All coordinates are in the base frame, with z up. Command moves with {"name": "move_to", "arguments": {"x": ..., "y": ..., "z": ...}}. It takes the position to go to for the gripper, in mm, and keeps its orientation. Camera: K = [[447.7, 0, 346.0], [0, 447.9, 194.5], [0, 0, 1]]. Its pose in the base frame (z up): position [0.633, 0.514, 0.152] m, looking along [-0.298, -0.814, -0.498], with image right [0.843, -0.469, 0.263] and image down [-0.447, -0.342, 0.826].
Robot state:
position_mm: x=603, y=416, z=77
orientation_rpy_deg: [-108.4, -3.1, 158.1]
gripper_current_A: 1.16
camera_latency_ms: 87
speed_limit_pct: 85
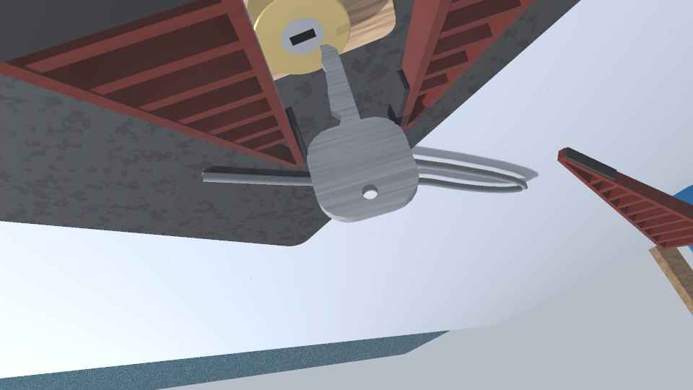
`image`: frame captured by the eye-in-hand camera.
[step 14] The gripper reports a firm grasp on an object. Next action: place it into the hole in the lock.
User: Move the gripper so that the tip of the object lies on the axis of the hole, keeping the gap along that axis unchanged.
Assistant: {"name": "move_to", "arguments": {"x": 599, "y": 421, "z": 77}}

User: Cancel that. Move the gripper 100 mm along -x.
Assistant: {"name": "move_to", "arguments": {"x": 503, "y": 416, "z": 77}}
